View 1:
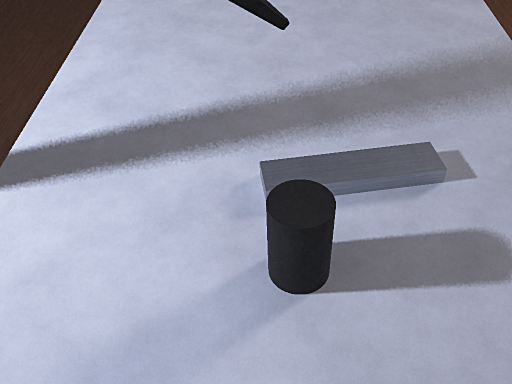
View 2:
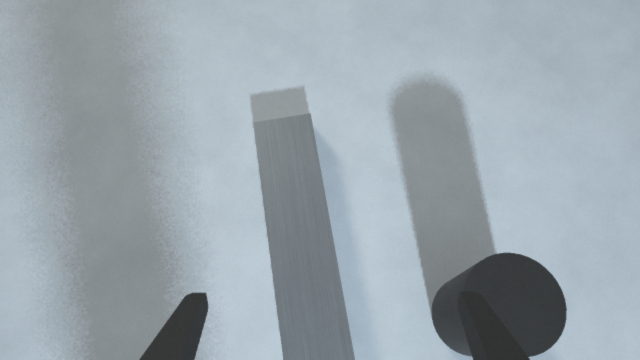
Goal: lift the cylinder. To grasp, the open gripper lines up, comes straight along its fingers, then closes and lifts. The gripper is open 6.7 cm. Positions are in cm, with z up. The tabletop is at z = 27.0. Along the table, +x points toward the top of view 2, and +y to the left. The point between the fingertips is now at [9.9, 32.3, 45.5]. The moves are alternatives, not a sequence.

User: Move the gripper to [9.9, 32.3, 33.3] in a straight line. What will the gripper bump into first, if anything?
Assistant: Nothing

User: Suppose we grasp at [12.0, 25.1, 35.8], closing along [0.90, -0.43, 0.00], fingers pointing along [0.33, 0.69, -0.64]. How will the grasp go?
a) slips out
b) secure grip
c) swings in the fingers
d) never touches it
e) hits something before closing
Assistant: d

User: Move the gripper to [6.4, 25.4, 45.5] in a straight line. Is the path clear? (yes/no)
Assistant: yes

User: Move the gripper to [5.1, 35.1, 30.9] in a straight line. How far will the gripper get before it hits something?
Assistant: All the way

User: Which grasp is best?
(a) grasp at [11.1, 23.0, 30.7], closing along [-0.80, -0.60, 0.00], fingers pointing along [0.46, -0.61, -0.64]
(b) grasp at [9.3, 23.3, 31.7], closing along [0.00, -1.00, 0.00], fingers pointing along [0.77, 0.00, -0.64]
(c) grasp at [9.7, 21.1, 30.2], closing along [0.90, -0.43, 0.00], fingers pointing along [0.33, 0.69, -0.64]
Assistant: (a)

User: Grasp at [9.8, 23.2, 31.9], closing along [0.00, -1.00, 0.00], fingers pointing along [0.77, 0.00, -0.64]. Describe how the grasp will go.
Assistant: It's held firmly, and lifts cleanly.
